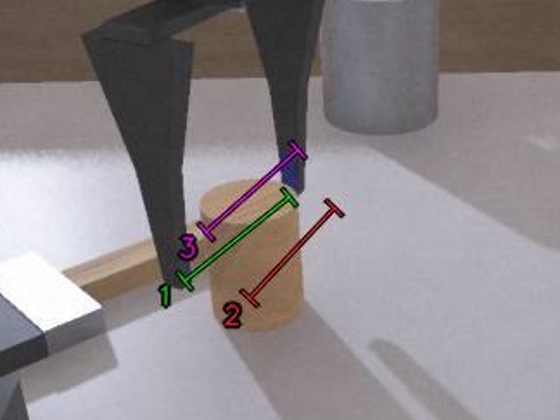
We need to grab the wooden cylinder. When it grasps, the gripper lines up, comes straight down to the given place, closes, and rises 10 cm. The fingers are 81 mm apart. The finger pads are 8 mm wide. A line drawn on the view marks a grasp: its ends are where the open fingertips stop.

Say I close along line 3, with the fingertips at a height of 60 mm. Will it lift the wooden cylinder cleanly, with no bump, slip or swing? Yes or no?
No
